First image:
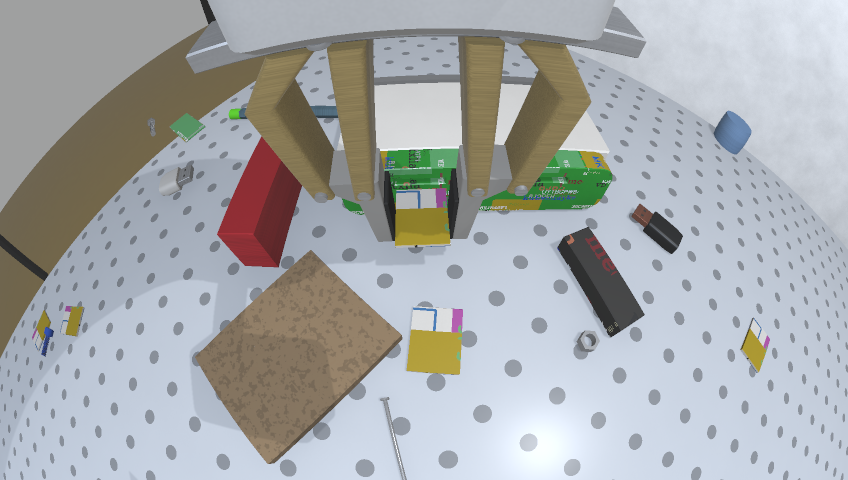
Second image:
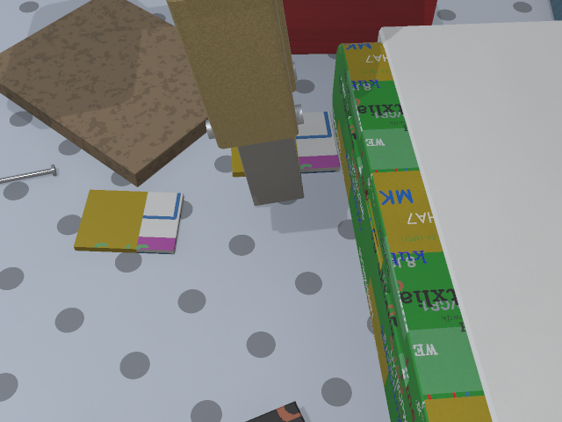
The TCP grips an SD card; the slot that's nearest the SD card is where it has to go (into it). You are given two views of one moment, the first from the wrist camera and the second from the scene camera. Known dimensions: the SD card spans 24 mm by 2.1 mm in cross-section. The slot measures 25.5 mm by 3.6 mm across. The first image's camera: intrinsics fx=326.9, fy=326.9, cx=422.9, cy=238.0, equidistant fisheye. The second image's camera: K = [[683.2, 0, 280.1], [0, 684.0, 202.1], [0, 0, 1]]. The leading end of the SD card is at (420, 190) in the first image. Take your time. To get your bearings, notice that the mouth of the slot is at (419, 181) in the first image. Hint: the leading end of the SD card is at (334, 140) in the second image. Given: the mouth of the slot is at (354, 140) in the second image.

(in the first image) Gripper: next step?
It's lined up and straight, so push it straight in.
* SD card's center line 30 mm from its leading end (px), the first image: (422, 242)
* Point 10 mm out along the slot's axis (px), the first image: (420, 196)
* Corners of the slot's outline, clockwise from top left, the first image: (394, 180), (445, 178), (444, 183), (394, 185)
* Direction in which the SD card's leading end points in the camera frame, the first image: [-0.03, -0.84, 0.54]
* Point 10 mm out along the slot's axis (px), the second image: (322, 141)
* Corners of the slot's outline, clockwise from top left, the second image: (349, 107), (362, 166), (360, 174), (348, 115)
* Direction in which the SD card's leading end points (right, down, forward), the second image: [1.00, -0.05, 0.07]
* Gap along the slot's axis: 6.3 mm
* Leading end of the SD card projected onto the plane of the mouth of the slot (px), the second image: (355, 139)
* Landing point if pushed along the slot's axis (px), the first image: (420, 180)
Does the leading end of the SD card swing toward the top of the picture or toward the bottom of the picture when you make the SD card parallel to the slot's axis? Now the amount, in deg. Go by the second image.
0.0°
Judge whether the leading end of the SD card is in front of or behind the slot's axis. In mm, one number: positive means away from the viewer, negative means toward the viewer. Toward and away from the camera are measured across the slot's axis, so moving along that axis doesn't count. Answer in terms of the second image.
-0.6
